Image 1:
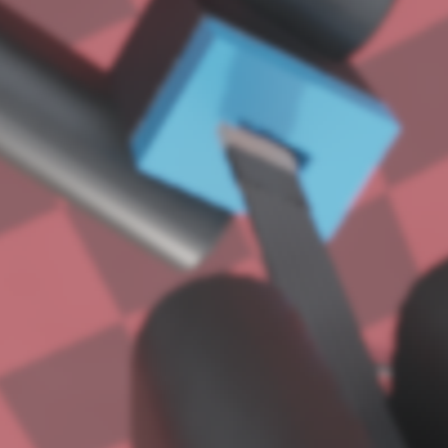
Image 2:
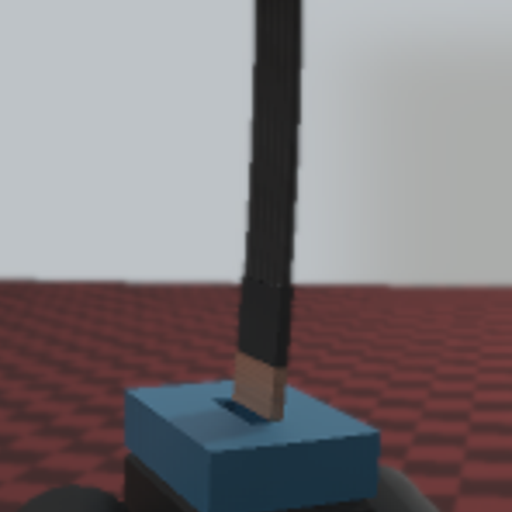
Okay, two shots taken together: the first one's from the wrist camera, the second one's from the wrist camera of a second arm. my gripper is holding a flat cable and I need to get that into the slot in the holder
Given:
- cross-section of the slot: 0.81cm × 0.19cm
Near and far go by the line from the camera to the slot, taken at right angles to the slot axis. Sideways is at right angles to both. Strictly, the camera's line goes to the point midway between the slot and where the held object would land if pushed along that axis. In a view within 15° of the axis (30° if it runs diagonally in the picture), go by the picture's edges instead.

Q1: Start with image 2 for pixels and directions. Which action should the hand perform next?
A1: Swing the flat cable's rear end 3° left, pivoting on its tip. Shift the flat cable 1.0 mm left and 1.9 mm away from the camera. Then guide it straight in.
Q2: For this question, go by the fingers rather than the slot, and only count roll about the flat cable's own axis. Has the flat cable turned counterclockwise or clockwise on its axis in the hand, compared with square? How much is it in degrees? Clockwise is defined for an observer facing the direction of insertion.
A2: 29° clockwise
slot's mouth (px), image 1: (271, 147)
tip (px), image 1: (252, 141)
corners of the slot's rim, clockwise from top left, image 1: (239, 120), (313, 155), (302, 173), (228, 138)
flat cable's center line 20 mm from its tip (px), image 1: (298, 261)
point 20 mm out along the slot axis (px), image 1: (328, 253)
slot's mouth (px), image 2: (244, 410)
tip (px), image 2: (256, 409)
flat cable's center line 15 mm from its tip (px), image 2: (270, 215)
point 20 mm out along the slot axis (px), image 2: (246, 155)
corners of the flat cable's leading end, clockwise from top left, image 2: (232, 399), (244, 399), (283, 420), (270, 420)
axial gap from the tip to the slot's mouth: 0.5 mm
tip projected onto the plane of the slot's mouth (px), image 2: (256, 416)
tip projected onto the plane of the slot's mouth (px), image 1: (251, 138)
